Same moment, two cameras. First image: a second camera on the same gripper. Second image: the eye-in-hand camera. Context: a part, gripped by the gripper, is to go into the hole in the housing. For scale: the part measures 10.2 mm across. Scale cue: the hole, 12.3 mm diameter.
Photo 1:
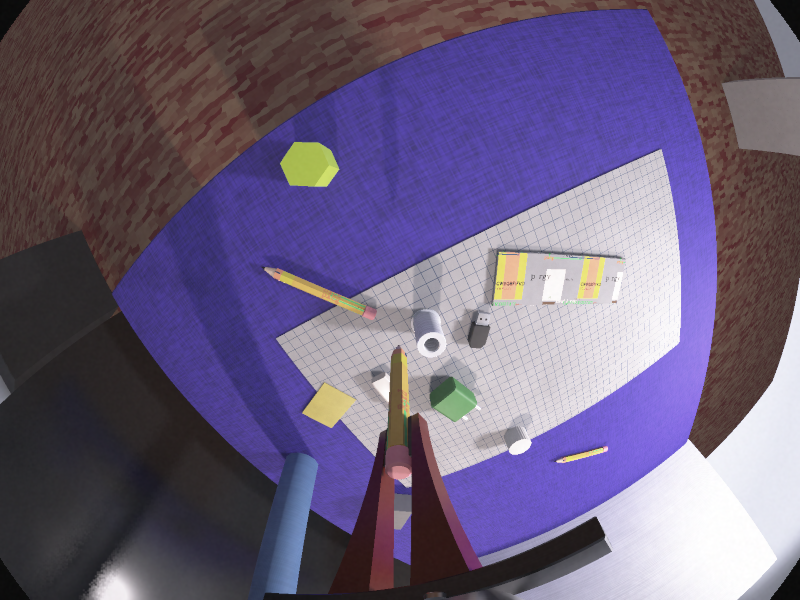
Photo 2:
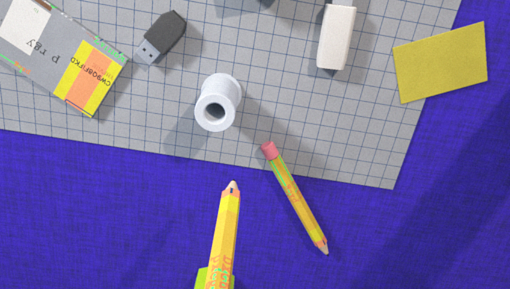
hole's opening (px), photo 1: [431, 345]
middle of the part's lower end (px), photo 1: [398, 345]
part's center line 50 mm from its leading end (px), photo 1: [398, 385]
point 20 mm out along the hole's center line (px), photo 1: [435, 358]
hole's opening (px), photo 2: [214, 113]
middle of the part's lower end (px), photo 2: [233, 179]
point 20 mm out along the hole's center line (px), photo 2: [210, 126]
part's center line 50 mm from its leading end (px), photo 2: [224, 244]
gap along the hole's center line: 2.62 cm
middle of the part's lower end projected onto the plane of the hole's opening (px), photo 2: [236, 158]
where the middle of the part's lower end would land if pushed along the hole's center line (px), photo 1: [397, 328]
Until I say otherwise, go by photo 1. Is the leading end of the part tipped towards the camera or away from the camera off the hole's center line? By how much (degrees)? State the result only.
away, 5°
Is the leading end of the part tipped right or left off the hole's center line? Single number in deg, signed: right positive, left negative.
1
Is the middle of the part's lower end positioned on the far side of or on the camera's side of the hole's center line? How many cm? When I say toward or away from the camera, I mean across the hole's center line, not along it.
camera's side, 2.01 cm
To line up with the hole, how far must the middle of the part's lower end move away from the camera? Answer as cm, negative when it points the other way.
2.01
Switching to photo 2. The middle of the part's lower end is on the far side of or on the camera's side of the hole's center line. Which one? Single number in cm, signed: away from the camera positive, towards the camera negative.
2.54
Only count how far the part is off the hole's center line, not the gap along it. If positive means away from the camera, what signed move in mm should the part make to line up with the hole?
-25.4 mm
